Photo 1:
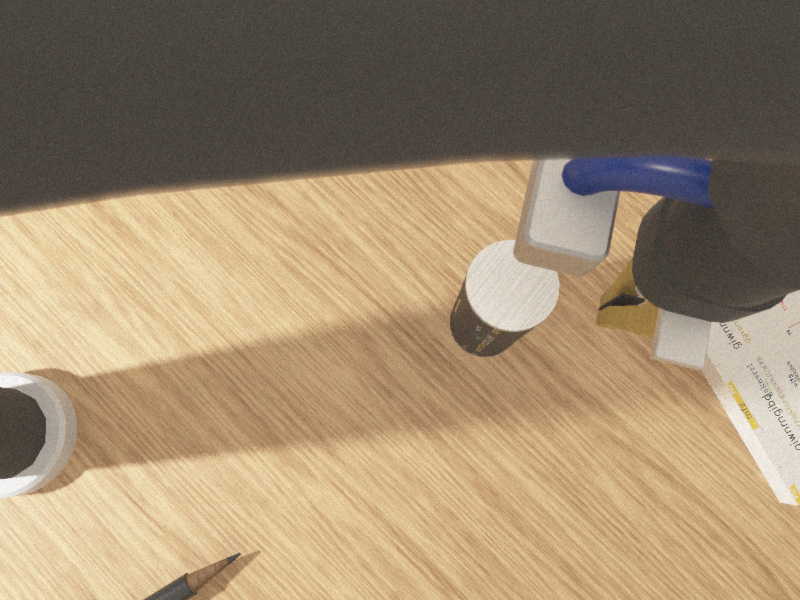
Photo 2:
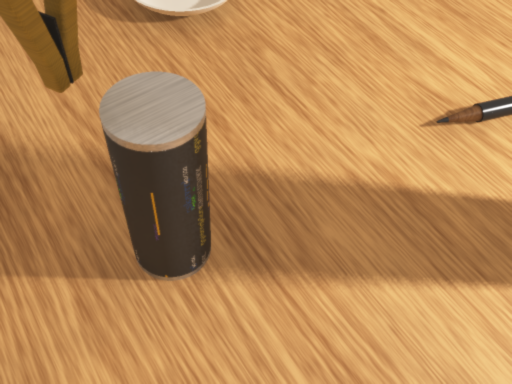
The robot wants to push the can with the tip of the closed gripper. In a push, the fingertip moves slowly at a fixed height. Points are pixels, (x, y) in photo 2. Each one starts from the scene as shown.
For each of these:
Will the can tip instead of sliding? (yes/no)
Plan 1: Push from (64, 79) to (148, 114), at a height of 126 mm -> yes
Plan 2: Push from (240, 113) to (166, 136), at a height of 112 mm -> yes
